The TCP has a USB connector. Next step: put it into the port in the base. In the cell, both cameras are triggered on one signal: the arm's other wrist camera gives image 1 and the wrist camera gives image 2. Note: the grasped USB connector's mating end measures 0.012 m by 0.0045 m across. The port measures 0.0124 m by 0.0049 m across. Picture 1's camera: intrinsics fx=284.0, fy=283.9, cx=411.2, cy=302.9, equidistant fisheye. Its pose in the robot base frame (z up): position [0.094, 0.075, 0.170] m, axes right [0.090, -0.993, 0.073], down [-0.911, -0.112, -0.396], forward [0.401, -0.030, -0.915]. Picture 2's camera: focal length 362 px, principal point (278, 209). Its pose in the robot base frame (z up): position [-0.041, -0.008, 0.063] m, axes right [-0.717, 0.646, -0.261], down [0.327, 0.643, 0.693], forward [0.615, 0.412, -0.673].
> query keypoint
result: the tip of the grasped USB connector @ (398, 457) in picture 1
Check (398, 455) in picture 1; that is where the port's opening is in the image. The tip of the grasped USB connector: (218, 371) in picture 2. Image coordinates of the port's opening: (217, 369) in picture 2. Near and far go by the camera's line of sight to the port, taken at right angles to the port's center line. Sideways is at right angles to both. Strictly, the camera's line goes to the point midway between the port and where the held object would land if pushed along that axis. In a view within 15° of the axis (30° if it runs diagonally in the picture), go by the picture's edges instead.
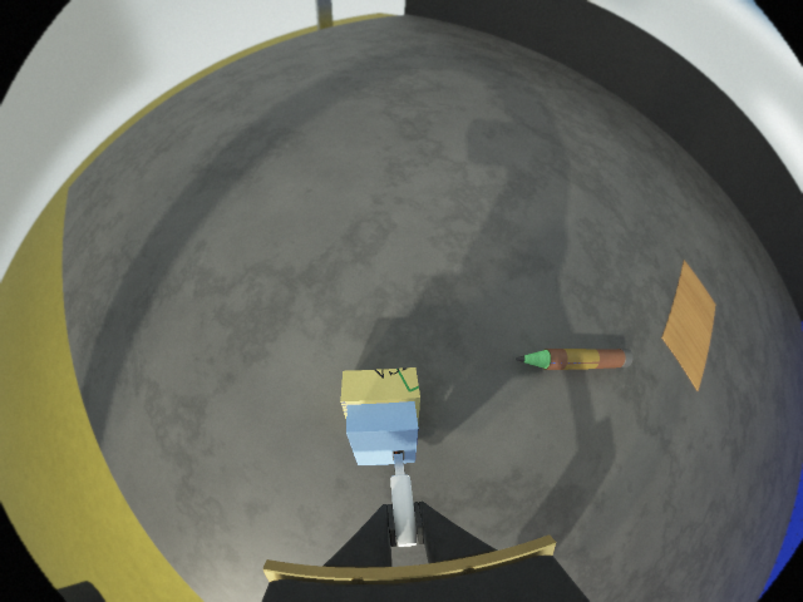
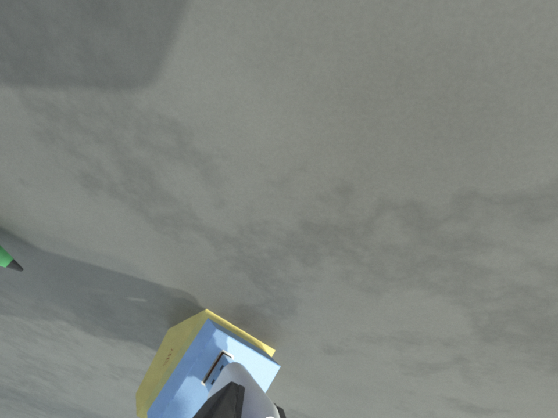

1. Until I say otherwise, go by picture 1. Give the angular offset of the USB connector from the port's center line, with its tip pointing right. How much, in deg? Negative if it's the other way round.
0

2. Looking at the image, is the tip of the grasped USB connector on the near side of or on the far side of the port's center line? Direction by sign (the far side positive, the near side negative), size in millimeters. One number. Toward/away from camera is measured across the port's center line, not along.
0.0

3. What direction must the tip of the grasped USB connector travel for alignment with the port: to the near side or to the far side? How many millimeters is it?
0.0 mm

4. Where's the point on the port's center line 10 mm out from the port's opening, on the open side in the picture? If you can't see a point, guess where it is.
(400, 473)

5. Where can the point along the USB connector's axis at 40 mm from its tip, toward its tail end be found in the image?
(406, 533)

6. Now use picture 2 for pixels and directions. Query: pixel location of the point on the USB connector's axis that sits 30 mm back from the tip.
(242, 412)

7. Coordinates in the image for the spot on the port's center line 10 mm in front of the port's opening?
(224, 381)

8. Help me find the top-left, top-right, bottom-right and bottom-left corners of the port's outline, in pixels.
(222, 351), (232, 357), (213, 388), (202, 382)

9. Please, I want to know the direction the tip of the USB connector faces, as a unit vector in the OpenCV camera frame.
[-0.38, 0.02, 0.92]

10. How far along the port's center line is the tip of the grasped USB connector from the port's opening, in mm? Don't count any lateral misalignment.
1.3 mm

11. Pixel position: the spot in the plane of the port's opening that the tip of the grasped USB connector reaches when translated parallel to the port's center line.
(218, 370)

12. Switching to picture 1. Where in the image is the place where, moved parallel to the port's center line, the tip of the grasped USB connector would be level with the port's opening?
(398, 455)
